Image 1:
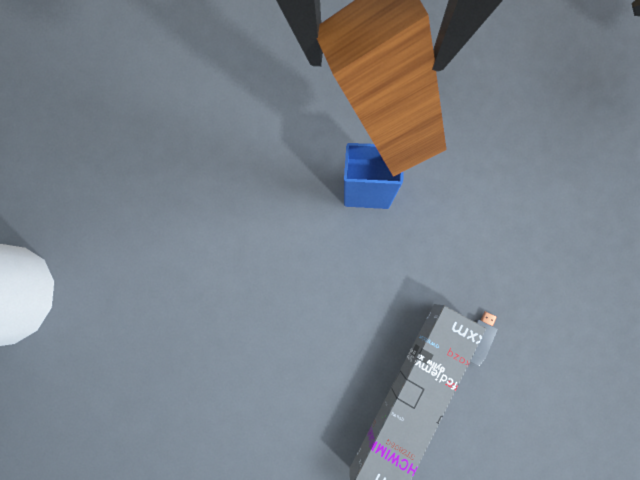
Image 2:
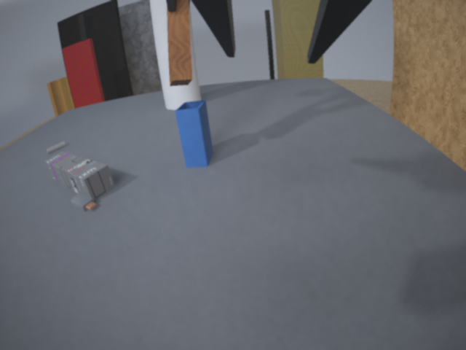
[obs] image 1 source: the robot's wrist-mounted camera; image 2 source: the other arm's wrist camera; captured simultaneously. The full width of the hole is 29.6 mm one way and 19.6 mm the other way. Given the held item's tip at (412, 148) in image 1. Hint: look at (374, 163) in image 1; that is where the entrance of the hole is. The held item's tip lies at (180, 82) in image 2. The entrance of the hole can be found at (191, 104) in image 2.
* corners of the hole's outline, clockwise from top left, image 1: (348, 145), (401, 147), (400, 181), (346, 178)
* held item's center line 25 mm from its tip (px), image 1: (403, 125)
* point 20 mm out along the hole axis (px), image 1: (377, 148)
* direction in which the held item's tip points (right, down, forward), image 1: [0.39, 0.15, 0.91]
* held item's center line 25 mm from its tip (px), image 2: (179, 55)
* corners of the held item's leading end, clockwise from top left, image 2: (172, 80), (192, 79), (188, 85), (169, 86)
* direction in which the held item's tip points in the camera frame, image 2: [0.07, 0.98, 0.19]
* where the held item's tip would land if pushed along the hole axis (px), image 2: (185, 109)
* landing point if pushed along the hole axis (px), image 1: (403, 166)

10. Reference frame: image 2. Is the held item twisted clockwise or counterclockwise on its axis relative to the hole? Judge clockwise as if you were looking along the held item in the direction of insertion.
counterclockwise

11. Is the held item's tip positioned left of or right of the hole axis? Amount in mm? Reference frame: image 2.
6 mm left

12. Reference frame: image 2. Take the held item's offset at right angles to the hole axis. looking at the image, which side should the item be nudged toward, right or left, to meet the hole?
right

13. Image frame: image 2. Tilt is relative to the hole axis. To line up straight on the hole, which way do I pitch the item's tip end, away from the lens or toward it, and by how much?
Away from the lens, 17.9°

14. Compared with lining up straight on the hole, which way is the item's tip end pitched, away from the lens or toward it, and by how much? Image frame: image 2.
Toward the lens, 17.9°

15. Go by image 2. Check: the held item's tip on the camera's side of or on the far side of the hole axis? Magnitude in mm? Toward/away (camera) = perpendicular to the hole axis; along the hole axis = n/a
15 mm to the camera's side

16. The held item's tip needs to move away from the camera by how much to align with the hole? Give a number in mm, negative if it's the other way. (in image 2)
15

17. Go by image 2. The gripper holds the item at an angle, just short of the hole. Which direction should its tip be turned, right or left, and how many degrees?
Right, 5.0 degrees

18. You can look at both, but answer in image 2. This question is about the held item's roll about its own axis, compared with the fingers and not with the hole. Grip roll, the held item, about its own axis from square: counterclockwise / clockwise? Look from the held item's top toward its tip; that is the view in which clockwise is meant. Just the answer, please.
counterclockwise

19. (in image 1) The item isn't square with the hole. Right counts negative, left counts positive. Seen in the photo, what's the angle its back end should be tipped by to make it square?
-17.7°

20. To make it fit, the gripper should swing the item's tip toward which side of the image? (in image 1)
Left
